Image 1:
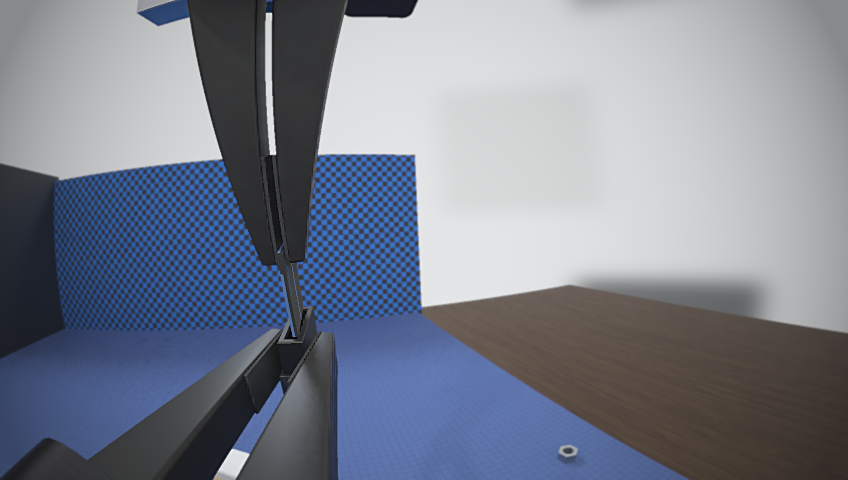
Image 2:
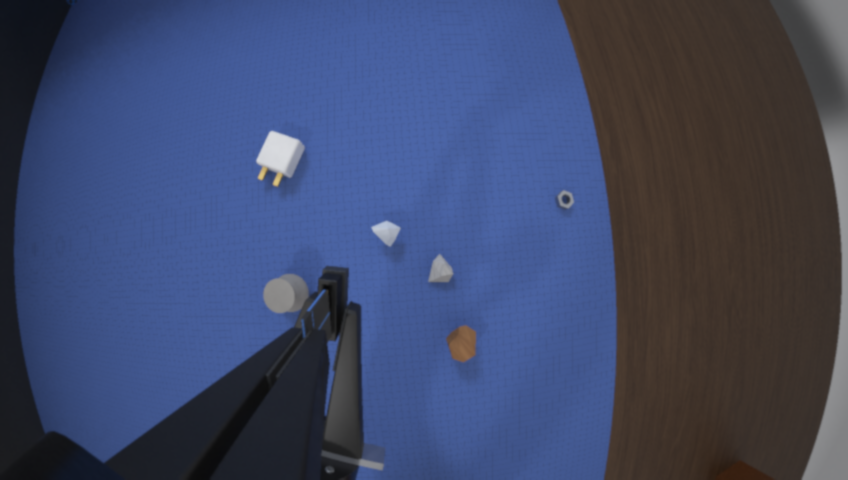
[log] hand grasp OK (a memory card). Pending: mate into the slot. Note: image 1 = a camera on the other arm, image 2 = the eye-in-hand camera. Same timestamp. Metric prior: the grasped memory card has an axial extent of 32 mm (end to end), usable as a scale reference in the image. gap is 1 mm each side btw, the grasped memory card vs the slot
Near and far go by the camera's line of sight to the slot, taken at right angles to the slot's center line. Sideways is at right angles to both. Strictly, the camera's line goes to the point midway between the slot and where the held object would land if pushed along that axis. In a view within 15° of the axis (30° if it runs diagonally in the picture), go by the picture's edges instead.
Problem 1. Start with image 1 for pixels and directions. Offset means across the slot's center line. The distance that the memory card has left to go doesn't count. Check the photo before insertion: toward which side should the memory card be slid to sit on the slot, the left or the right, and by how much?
The left, 0.7 mm

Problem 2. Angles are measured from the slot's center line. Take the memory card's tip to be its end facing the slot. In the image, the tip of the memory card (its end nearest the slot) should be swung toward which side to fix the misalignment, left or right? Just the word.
left

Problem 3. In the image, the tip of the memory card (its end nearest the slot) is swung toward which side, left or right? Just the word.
right

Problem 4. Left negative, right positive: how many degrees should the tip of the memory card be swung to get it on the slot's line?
-3°

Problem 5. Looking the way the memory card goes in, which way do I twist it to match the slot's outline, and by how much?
Clockwise, 4°

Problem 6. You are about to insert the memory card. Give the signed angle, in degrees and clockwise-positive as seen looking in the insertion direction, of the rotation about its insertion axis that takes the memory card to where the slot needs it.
+4°

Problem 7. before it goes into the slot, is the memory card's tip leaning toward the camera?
no

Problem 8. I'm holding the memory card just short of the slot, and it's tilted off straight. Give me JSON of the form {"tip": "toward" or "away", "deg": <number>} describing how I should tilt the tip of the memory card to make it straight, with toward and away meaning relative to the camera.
{"tip": "toward", "deg": 4}
